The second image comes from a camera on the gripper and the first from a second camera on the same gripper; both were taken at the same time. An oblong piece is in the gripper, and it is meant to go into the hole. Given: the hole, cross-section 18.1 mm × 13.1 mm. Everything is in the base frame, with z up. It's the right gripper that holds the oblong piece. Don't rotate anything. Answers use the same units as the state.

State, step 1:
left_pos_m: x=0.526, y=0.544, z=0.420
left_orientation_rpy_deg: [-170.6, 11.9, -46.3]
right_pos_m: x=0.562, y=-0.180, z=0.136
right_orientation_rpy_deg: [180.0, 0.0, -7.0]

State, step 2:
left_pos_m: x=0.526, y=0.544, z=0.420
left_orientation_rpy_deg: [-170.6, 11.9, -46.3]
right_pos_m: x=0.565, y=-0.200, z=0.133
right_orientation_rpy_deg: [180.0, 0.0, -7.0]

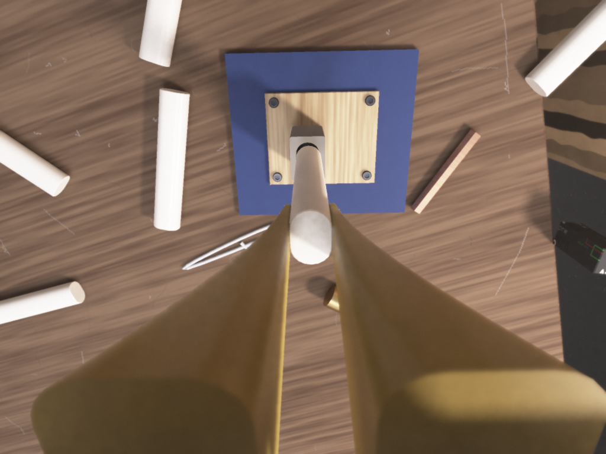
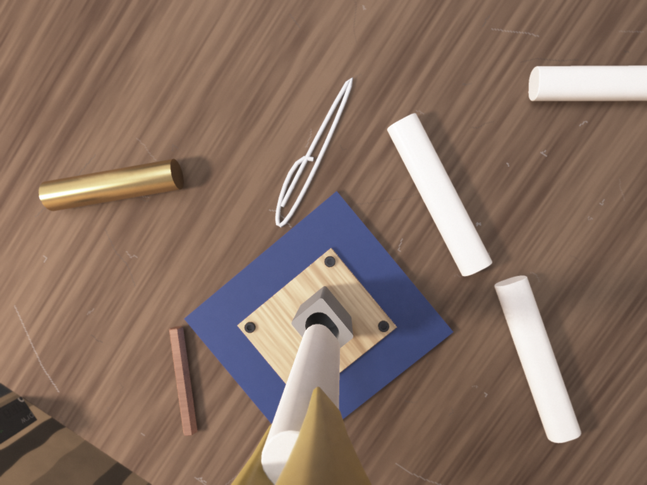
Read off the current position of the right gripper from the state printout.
x=0.565, y=-0.200, z=0.133
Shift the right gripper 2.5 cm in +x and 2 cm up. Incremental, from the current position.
x=0.025, y=0.000, z=0.020
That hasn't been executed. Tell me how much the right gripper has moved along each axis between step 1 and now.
x=0.003, y=-0.020, z=-0.003
